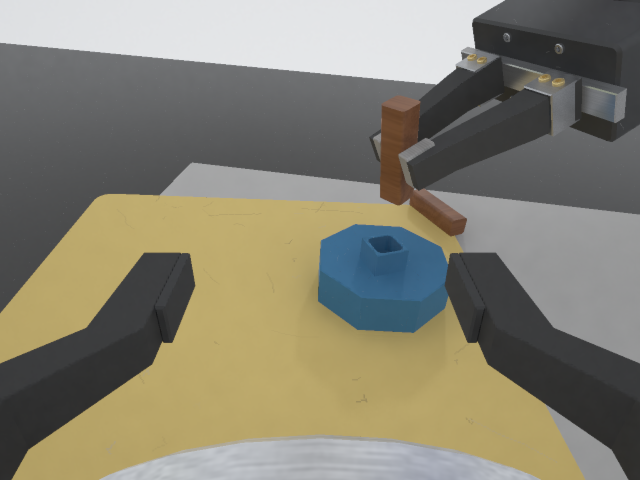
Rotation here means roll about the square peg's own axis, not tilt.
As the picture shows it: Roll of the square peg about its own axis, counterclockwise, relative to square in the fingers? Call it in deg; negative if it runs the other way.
21
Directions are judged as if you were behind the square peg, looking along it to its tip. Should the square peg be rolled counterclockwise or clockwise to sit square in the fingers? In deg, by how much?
clockwise, 21 deg
